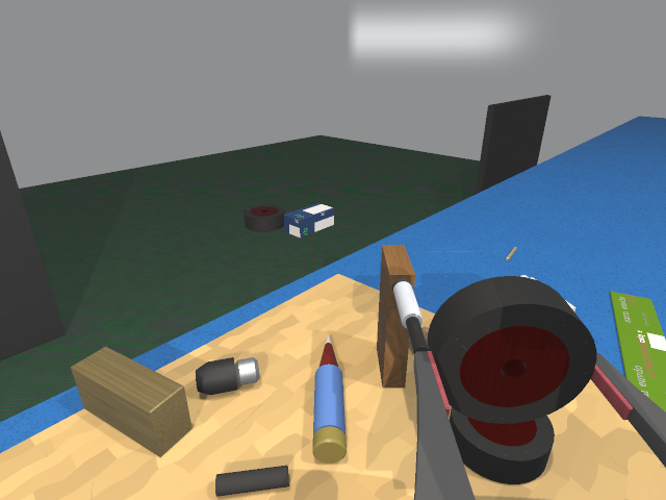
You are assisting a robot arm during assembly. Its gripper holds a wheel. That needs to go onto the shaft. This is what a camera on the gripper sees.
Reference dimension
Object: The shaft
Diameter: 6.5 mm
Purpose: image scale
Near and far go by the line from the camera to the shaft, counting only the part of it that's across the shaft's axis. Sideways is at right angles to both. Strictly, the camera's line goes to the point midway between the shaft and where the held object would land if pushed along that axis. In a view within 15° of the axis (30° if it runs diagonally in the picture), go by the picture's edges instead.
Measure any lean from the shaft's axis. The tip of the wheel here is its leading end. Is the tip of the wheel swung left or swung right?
It's swung right.

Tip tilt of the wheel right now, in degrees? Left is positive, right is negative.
-3.7°

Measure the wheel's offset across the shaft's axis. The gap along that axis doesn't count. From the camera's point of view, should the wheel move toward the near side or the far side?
Toward the far side.
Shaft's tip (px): (421, 352)
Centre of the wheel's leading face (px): (498, 335)
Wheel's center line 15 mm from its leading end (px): (511, 364)
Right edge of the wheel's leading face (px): (570, 312)
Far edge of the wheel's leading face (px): (516, 383)
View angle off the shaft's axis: 39.8°
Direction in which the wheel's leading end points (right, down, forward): [0.05, -0.45, 0.89]
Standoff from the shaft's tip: 21 mm
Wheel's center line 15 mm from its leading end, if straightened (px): (514, 363)
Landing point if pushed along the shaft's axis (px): (479, 303)
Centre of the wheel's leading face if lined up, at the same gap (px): (431, 387)
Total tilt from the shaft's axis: 3.8°
